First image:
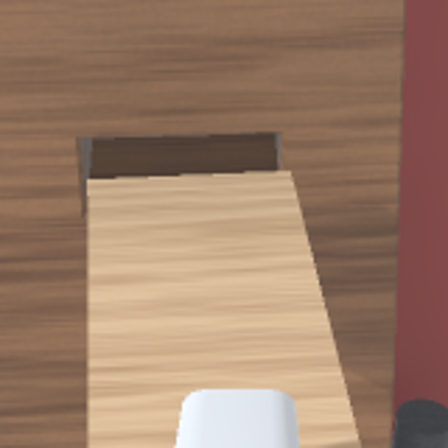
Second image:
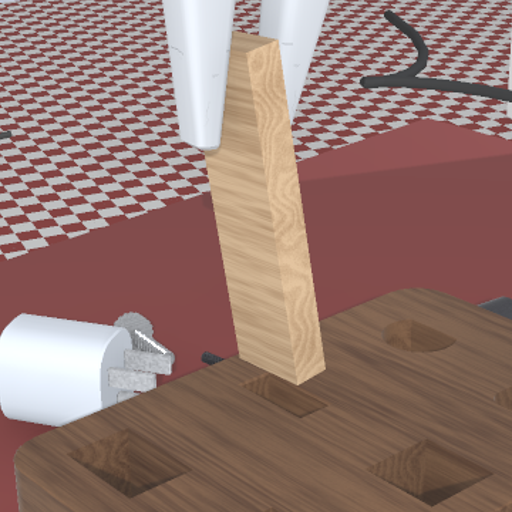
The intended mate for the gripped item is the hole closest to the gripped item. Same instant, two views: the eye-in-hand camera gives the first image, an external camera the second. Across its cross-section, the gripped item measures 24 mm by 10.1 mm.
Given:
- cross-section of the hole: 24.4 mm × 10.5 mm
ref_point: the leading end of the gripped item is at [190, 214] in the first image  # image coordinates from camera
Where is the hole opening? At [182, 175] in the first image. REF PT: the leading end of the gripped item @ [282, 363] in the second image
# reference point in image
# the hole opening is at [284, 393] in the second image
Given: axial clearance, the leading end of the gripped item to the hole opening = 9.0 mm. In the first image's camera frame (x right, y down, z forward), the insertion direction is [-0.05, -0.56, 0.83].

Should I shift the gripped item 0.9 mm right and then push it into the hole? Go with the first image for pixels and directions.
Not yet. That move goes the wrong way. Swing the gripped item's back end 2.7 degrees left and 7.2 degrees to the far side, pivoting on its tip. Move the gripped item 0.9 mm left. Then slide it straight in.
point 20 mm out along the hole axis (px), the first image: [182, 264]
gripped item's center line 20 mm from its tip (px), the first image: [200, 290]
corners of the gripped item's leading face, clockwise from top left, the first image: [87, 179], [290, 170], [290, 247], [91, 257]
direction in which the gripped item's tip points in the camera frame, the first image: [-0.10, -0.45, 0.89]
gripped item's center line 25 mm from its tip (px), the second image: [269, 282]
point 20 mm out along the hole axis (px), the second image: [283, 328]
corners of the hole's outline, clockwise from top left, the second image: [241, 384], [269, 372], [329, 403], [300, 416]
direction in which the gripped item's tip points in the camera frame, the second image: [0.18, 0.88, 0.45]
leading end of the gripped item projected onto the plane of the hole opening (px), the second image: [282, 392]
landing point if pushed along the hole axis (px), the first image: [190, 175]
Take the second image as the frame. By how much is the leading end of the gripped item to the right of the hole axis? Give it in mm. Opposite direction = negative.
-0.6
